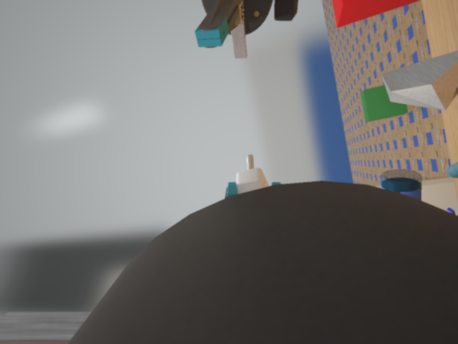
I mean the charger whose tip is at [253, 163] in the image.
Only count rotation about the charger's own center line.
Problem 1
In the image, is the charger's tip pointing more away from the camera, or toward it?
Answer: Away

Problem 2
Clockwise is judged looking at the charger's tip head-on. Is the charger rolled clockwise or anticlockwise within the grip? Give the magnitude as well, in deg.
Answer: Clockwise, 20°

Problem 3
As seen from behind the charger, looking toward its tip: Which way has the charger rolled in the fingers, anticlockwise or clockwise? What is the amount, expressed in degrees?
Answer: Anticlockwise, 20°

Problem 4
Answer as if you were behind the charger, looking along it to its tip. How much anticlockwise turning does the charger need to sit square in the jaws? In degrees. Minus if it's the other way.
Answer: -20
